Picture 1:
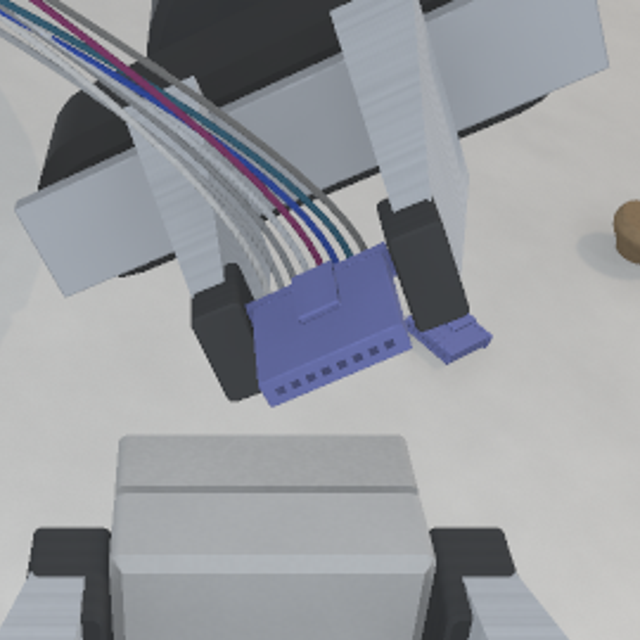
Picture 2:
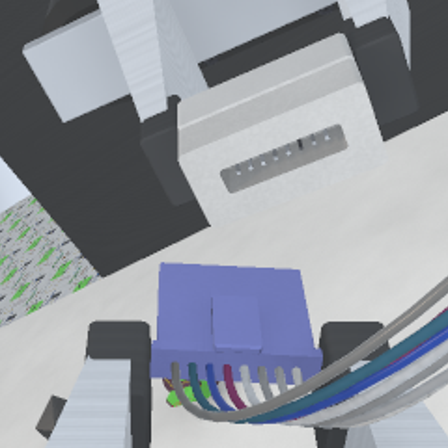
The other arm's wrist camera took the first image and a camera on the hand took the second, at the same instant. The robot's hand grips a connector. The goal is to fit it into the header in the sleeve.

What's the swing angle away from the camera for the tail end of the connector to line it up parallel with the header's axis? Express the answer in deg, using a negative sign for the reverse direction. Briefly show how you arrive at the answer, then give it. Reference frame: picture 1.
Leading end at (334, 367)
20 mm back along its center line: (321, 297)
If it were straight, that would be at (322, 302)
The difference has a component of 5.2 px closer to the camera
At about 5.55 px/mm, that's 5.2 / 5.55 = 0.9 mm
Its tail end leans asin(0.9 / 20) = 3° that way, so its leading end points farther from the camera
=> 3
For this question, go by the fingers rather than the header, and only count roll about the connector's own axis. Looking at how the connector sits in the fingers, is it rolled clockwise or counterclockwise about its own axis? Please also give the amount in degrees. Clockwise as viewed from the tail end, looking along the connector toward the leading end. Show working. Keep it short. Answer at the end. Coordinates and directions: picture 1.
Across its leading end, its midline runs from (264, 397) to (407, 336)
Square in the fingers, that would run from (262, 394) to (409, 340)
So it's rolled about 3° clockwise
=> Clockwise, 3 deg
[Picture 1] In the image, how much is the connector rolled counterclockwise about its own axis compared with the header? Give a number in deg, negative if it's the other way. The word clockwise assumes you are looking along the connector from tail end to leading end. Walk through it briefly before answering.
Across its leading end, its midline runs from (264, 397) to (407, 336)
Matched to the header, that would run from (257, 368) to (411, 367)
So it's rolled about 28° clockwise
=> -28
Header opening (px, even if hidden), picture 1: (259, 492)
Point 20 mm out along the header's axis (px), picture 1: (253, 406)
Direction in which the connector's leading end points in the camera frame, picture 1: [0.01, 0.70, -0.72]
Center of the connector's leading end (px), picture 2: (228, 277)
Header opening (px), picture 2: (283, 159)
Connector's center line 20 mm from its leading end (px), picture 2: (234, 353)
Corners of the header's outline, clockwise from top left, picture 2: (218, 171), (339, 122), (349, 148), (229, 194)
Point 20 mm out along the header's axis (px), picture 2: (294, 218)
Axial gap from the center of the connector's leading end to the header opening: 30.0 mm
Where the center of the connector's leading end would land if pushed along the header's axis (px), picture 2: (220, 183)
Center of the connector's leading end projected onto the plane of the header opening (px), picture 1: (357, 491)
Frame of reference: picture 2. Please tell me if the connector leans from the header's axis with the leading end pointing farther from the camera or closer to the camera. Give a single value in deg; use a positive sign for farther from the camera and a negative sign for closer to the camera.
3
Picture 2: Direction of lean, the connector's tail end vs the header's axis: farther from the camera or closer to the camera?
Closer
